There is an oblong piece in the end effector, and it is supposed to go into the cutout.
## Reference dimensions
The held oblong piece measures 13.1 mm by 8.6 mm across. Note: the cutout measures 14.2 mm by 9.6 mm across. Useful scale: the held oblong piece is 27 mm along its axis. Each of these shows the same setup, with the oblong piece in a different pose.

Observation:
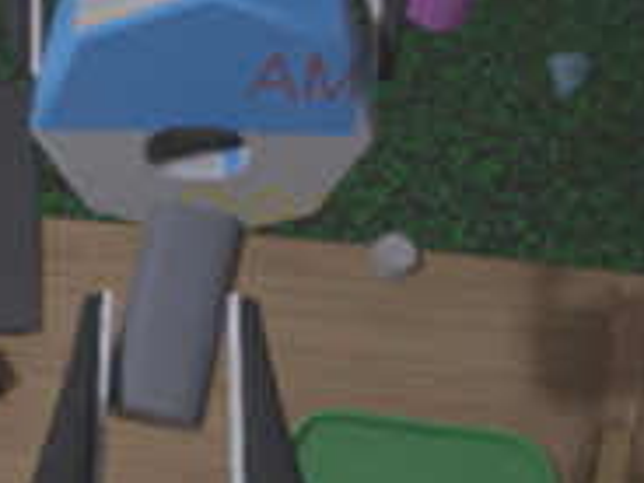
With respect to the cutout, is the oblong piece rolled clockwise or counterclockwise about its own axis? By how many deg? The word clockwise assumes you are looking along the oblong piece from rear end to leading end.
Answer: Clockwise, 2 degrees

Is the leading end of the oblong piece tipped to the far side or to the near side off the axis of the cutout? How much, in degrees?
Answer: Near side, 16 degrees

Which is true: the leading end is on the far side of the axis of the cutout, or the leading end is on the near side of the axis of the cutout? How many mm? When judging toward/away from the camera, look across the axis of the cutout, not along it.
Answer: Far side, 3.1 mm

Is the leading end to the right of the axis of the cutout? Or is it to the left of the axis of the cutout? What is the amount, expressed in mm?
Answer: Right, 0.2 mm

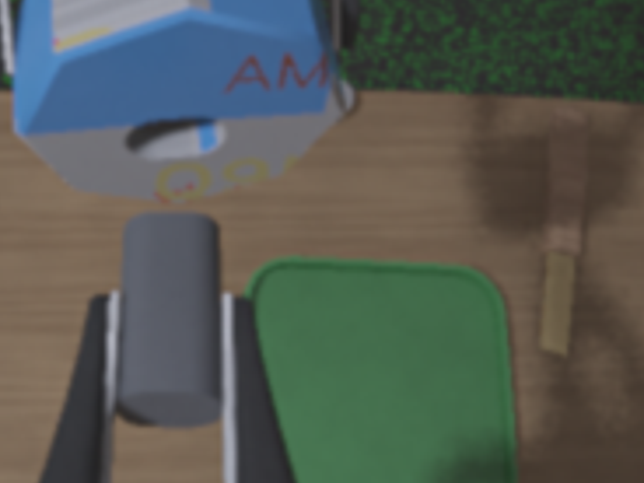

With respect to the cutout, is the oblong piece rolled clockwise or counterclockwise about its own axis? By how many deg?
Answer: 0 degrees

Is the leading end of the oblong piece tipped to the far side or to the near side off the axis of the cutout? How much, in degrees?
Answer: Far side, 12 degrees

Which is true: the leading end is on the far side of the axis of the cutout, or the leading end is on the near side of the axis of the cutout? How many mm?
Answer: 0.0 mm

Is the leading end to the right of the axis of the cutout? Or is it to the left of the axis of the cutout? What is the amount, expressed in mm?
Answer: Left, 2.0 mm
